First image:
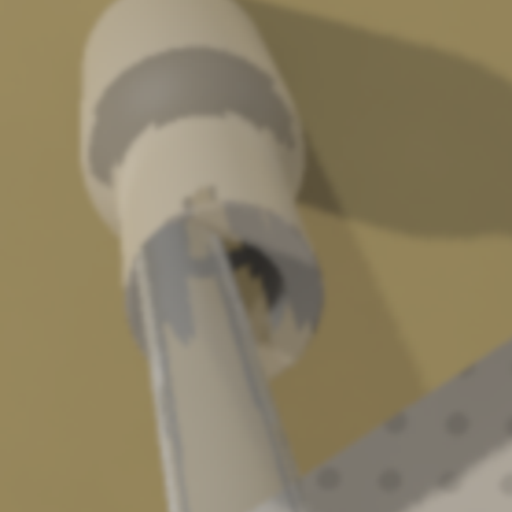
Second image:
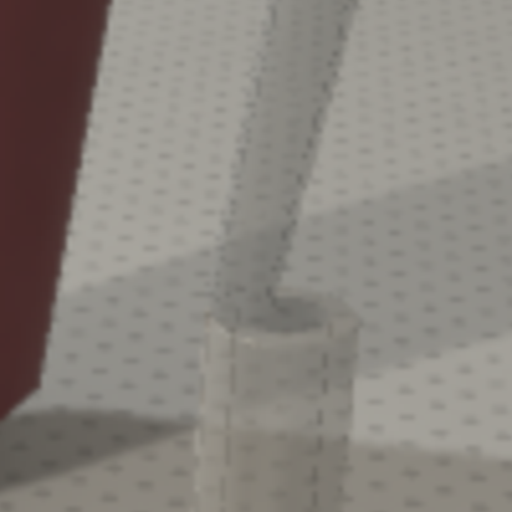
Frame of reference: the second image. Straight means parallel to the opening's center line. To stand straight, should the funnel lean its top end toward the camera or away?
away
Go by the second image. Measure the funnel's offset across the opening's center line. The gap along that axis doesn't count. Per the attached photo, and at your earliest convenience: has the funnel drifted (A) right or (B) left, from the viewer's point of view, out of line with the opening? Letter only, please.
B
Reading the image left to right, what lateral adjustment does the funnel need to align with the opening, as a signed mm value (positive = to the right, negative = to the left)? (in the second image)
+4.7 mm
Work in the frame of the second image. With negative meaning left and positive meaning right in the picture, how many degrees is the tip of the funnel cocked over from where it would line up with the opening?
-8.8°
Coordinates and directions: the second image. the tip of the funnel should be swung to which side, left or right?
right
